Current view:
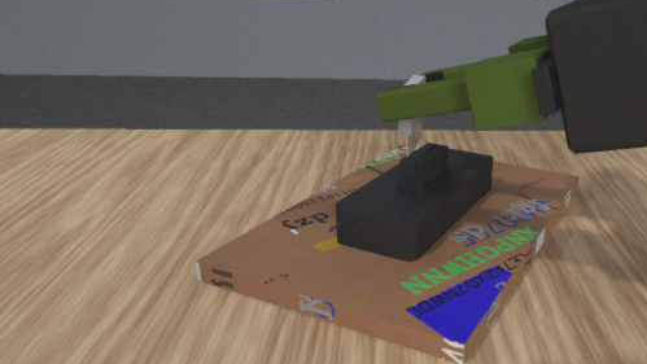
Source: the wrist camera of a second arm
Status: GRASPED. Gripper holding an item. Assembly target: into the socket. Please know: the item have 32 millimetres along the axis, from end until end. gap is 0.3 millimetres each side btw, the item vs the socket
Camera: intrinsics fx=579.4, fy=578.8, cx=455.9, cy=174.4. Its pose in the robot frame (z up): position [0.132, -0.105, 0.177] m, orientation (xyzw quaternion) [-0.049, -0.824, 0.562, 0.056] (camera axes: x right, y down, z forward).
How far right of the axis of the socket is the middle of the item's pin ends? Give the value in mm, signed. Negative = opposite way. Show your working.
Bottom at (414, 146), socket at (425, 152)
Gap along the axis ≈ 6.6 mm
Pushed straight in, it lands at (414, 159)
Its miss has a component of 10.9 px left
Scale that way ≈ 2.0 px/mm
Offset = 10.9 / 2.0 = 5.4 mm
=> -5.4

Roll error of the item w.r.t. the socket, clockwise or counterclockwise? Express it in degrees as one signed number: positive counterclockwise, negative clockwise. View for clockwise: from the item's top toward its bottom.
11

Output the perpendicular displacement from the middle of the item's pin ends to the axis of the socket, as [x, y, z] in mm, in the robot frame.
[-6.4, -9.9, 0.0]

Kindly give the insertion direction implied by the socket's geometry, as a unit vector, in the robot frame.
[0.00, 0.00, -1.00]

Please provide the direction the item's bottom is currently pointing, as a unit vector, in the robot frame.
[-0.06, -0.08, -1.00]

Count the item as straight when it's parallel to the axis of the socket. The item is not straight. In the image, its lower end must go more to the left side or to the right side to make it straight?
left

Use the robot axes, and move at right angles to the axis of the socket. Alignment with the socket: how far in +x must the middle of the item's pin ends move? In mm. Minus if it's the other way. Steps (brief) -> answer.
Move right ≈ 5.4 mm, along [-1.00, 0.09, 0.00]
Move away from the camera ≈ 10.4 mm, along [-0.09, -1.00, 0.00]
x: 5.4 × -1.0 + 10.4 × -0.09 = -6.3 mm
=> -6.3

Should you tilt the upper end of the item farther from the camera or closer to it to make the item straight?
farther

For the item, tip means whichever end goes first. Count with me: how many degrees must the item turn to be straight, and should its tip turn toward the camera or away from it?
5 degrees, toward the camera.

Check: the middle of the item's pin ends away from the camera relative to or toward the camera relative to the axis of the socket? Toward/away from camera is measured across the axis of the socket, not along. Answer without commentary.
Toward

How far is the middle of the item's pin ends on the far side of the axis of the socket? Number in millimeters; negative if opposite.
-10.4

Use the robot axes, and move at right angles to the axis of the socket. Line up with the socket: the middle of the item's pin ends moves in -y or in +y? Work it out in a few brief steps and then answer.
Move right ≈ 5.4 mm, along [-1.00, 0.09, 0.00]
Move away from the camera ≈ 10.4 mm, along [-0.09, -1.00, 0.00]
y: 5.4 × 0.09 + 10.4 × -1.0 = -9.9 mm
=> -y

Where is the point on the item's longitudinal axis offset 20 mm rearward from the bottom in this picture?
(412, 108)

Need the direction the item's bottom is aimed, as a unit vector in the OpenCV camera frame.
[0.01, 0.90, 0.44]

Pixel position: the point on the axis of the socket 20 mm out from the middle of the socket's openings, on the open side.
(425, 114)

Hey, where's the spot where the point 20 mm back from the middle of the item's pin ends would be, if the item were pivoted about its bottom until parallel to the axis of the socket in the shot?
(414, 107)

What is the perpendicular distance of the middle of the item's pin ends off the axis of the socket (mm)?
11.7

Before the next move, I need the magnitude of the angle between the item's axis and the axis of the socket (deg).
6
